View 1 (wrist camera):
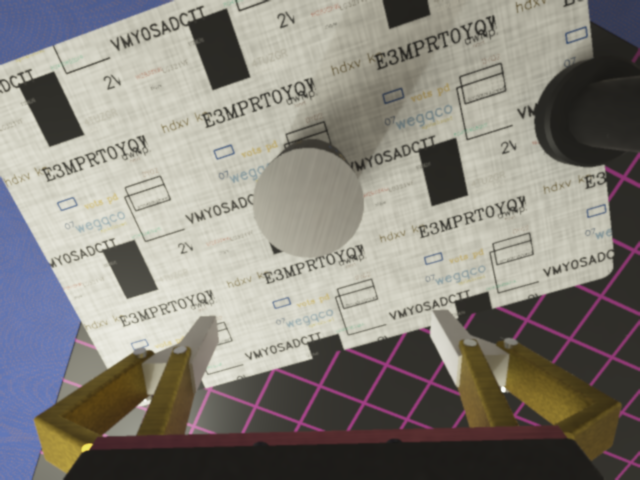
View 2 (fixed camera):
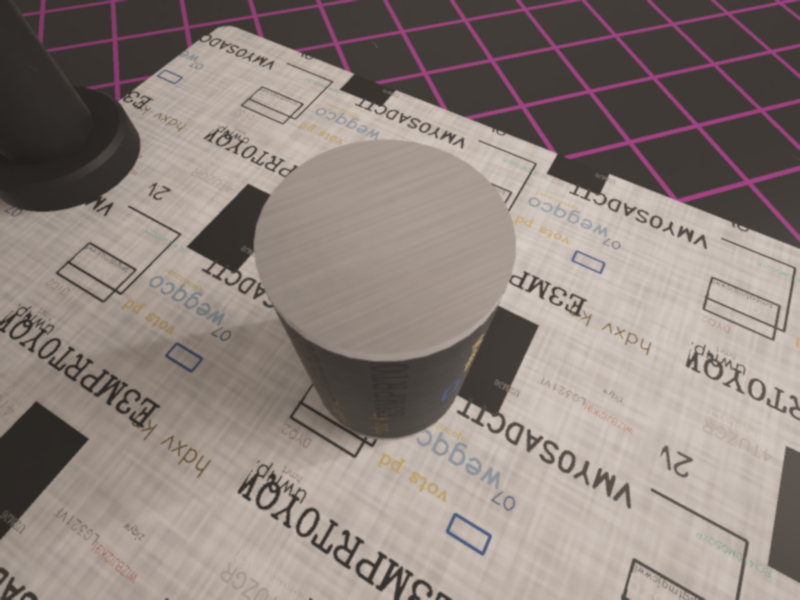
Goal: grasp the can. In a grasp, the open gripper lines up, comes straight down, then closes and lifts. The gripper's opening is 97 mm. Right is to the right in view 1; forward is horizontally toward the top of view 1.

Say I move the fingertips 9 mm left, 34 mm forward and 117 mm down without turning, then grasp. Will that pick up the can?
Yes.

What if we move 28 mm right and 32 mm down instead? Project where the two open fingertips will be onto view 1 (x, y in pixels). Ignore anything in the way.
[285, 298] and [468, 293]

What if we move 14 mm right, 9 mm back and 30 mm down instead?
[258, 314] and [439, 309]

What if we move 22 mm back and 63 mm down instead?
[244, 308] and [401, 304]

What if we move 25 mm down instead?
[229, 303] and [417, 299]
